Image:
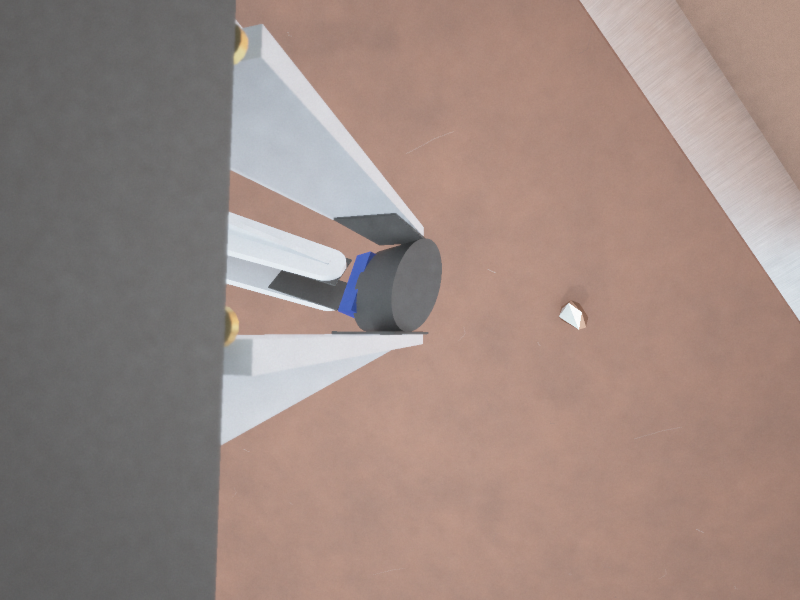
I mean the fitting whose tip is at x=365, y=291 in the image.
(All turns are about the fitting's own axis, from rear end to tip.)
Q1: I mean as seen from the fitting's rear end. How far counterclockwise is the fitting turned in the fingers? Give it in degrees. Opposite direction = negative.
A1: -20
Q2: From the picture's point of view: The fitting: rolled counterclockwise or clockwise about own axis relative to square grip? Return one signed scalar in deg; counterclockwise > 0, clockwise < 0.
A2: -20
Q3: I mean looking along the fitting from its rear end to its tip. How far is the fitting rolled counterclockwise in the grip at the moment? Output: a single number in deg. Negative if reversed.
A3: -20
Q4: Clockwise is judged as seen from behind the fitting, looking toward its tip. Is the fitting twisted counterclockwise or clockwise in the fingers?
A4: clockwise
